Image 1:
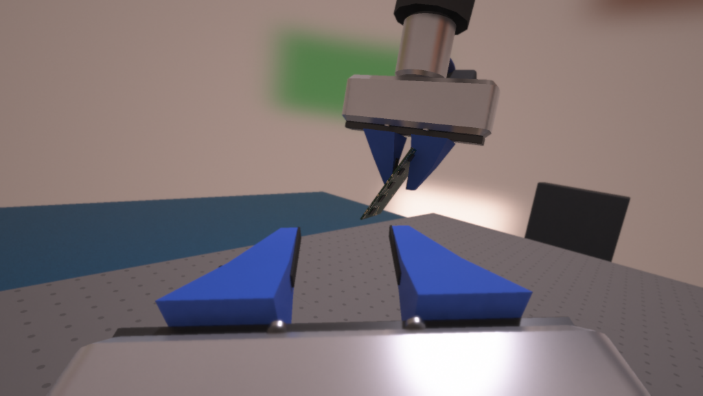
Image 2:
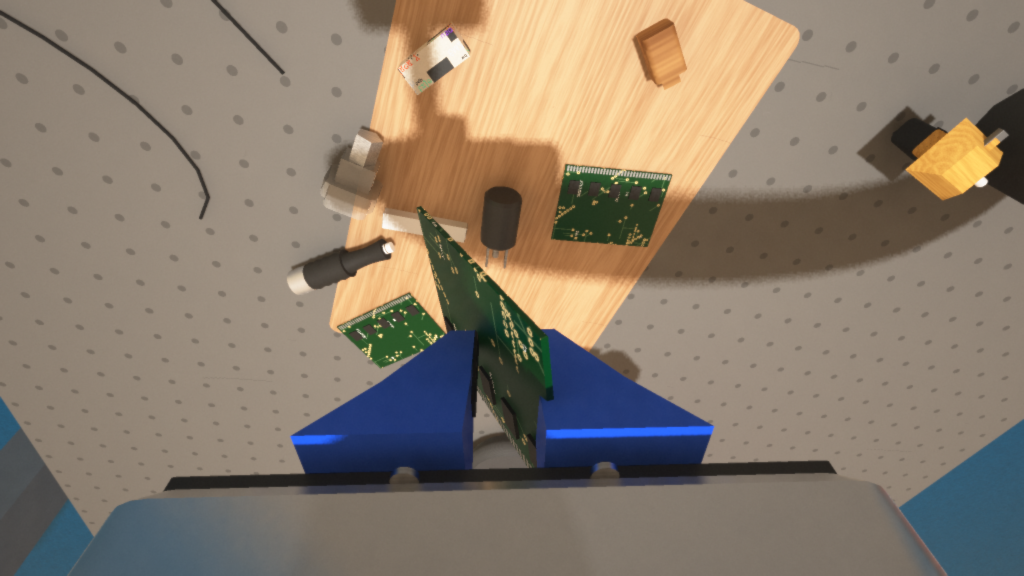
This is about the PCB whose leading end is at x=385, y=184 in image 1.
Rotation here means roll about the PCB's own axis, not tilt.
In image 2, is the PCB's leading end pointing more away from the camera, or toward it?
away
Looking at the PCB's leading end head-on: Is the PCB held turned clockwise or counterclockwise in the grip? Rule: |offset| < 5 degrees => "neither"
clockwise
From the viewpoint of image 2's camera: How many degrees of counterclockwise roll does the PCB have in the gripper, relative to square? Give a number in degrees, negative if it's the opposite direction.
26
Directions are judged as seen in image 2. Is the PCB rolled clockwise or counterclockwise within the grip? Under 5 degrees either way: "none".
counterclockwise
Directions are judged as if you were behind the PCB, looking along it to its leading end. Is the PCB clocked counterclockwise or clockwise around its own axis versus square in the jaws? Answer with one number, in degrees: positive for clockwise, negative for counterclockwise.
-26
